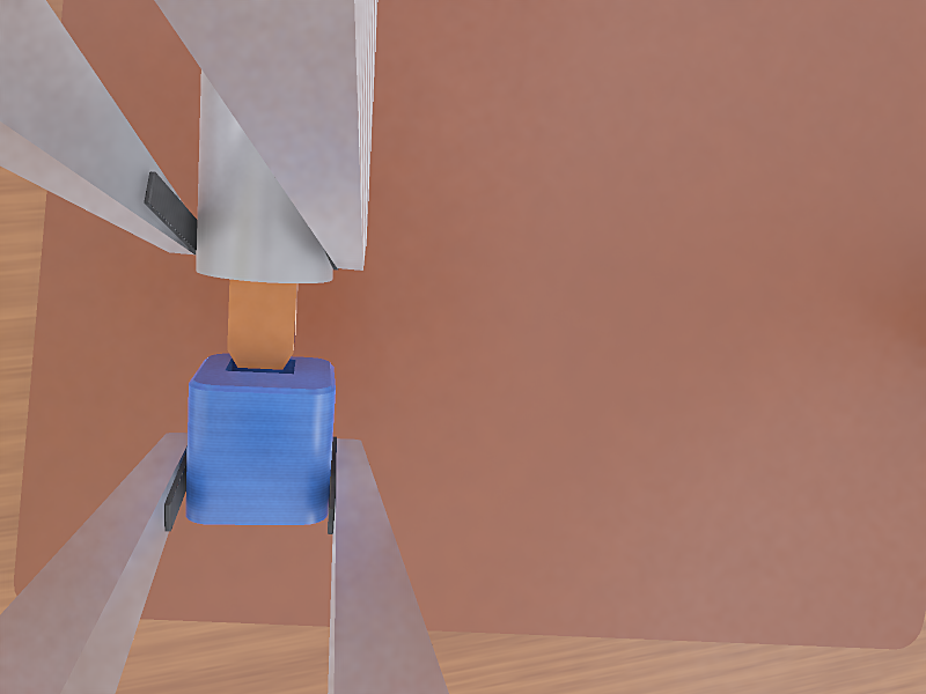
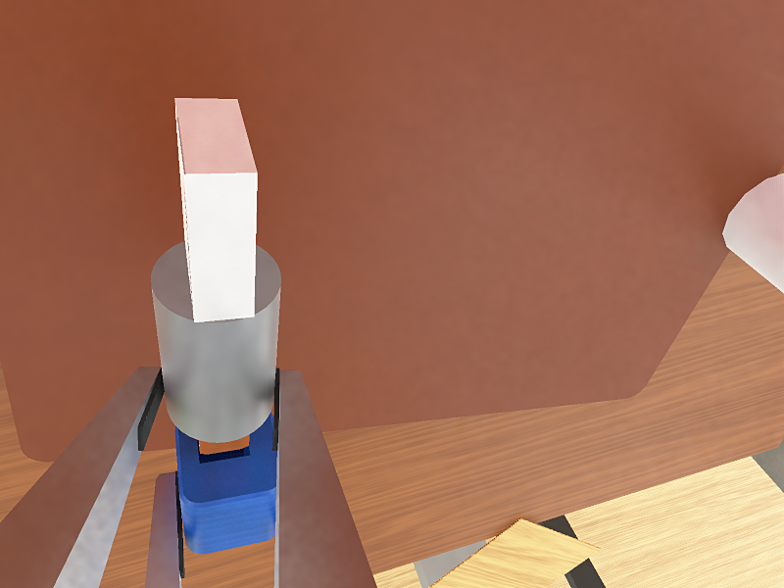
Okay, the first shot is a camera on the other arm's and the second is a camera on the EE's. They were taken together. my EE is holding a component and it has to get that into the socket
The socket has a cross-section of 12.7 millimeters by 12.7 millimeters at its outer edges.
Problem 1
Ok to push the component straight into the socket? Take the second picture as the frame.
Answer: Yes. It's lined up and straight, so guide it straight in.
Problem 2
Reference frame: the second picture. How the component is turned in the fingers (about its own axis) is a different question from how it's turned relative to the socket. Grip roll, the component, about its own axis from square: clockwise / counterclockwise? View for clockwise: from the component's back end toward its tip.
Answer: Counterclockwise
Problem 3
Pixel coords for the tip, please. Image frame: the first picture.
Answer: (262, 364)
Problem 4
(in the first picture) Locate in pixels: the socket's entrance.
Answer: (262, 364)
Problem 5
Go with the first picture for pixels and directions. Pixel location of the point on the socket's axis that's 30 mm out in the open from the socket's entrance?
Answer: (268, 211)
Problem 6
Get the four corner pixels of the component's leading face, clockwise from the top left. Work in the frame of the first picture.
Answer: (242, 358), (284, 360), (282, 369), (237, 367)
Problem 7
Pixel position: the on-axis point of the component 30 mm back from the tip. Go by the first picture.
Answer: (268, 210)
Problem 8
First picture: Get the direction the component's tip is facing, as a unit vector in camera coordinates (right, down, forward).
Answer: [-0.09, 0.98, 0.18]
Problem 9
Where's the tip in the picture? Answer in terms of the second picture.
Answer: (222, 438)
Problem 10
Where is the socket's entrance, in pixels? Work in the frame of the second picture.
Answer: (222, 438)
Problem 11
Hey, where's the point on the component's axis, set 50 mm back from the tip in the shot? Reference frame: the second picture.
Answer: (218, 300)
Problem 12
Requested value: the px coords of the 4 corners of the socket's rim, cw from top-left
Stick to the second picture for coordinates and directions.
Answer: (195, 422), (243, 415), (250, 455), (199, 463)
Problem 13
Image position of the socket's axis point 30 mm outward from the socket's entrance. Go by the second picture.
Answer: (220, 364)
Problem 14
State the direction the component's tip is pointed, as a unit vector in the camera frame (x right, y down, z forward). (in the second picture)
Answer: [-0.16, 0.73, 0.66]
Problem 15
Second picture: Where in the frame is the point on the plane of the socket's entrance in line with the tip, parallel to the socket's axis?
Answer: (222, 438)
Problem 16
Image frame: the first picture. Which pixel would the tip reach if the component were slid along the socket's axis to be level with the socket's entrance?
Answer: (262, 364)
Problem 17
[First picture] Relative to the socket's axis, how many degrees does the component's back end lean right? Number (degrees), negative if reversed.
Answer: 0
